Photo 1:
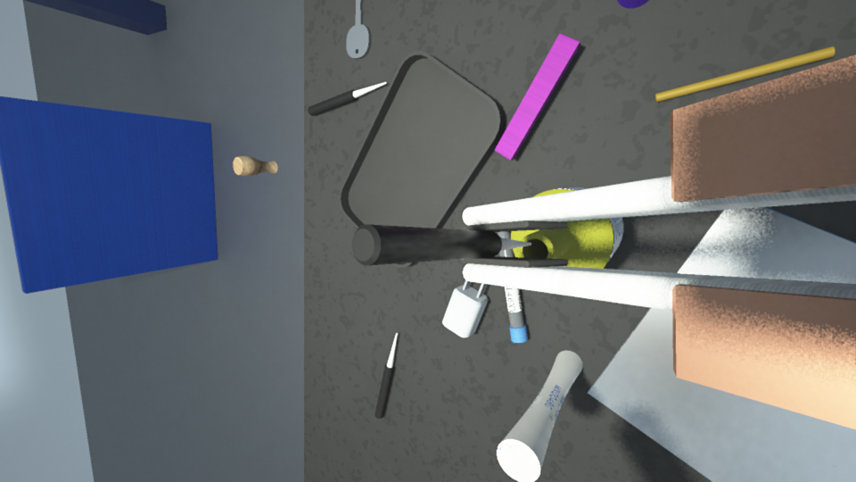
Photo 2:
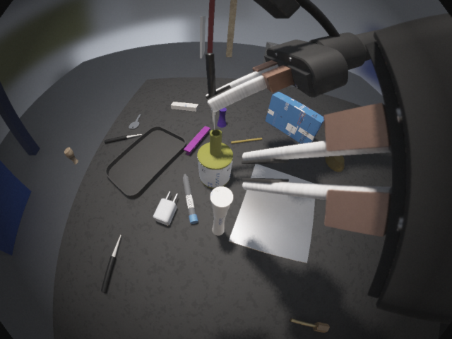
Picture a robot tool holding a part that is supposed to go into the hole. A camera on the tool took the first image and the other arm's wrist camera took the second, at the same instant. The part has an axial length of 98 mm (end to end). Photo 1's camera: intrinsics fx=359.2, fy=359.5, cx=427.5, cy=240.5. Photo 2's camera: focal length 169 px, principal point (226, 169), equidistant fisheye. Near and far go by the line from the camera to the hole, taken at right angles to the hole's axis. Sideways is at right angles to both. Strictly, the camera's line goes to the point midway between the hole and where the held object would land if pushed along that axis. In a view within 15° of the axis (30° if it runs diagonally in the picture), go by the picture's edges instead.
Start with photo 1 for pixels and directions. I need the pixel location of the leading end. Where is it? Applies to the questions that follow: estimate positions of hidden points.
(530, 244)
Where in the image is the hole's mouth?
(535, 251)
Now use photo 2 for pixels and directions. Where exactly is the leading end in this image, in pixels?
(214, 129)
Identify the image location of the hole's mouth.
(216, 132)
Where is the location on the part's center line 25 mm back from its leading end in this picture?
(213, 112)
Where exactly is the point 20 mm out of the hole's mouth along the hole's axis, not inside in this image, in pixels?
(216, 120)
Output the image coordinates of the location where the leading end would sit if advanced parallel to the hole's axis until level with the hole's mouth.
(214, 131)
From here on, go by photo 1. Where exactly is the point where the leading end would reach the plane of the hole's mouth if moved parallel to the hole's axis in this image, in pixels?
(531, 243)
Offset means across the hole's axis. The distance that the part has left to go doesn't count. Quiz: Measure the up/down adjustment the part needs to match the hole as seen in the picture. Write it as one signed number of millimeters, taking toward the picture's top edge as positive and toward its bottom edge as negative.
-3.9 mm
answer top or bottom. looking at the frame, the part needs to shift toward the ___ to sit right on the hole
bottom
